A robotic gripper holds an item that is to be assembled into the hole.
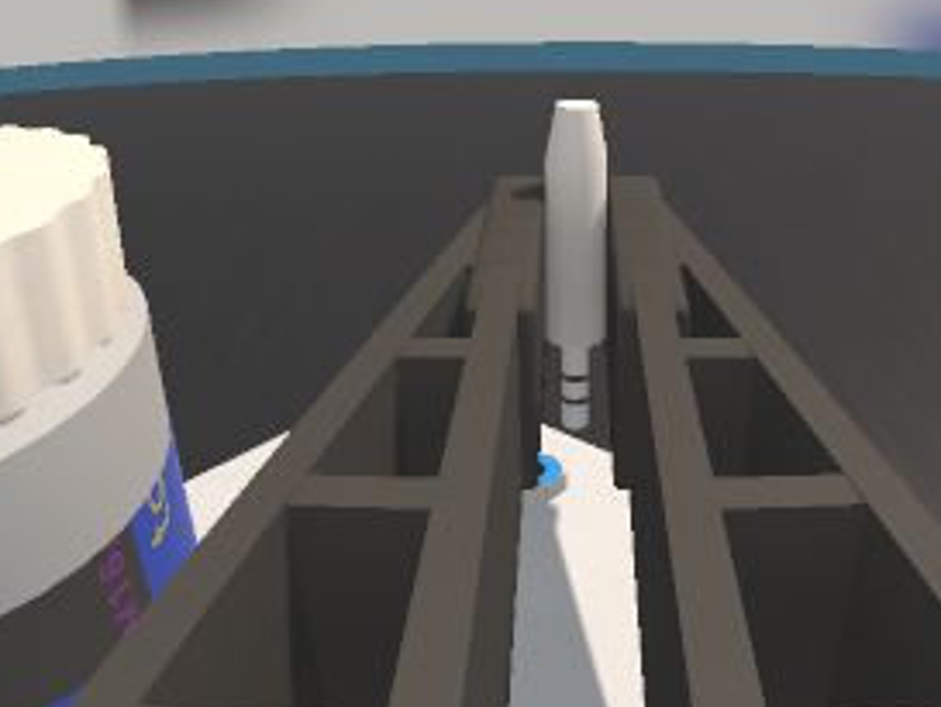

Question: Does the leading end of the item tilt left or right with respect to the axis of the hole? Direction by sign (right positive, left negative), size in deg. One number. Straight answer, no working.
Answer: -0.2
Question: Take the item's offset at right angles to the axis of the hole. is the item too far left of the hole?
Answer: no
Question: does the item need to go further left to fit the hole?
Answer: yes
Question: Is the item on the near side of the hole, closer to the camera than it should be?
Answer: Yes
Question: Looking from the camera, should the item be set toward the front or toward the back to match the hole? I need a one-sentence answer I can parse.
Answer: It should be set toward the back.
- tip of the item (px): (575, 425)
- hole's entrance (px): (532, 469)
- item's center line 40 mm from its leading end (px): (576, 146)
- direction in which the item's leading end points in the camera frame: [-0.01, 0.93, 0.38]
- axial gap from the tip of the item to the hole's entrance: 9.6 mm
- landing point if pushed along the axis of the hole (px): (575, 482)
